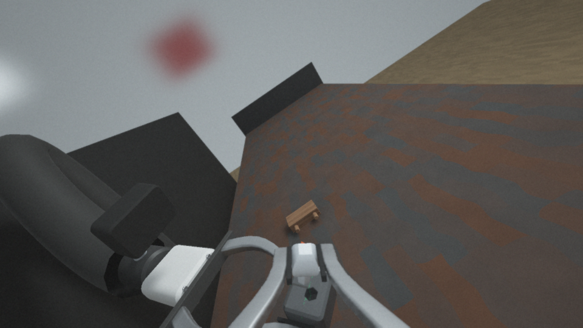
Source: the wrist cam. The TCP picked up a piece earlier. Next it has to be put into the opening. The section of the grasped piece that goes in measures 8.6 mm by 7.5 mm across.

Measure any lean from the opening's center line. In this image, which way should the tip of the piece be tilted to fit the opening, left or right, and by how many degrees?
Right, 12 degrees
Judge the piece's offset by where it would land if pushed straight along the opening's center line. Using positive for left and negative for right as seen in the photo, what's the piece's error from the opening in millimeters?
+1.4 mm
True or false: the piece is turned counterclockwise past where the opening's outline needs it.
True
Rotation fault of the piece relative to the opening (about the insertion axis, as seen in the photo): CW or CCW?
CCW
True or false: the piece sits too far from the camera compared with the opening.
False
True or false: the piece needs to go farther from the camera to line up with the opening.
True
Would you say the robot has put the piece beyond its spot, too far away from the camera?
No
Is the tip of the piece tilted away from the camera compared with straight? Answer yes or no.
yes
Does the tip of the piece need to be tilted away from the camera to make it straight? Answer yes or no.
no
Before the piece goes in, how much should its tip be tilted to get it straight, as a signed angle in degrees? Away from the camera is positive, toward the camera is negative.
-4°
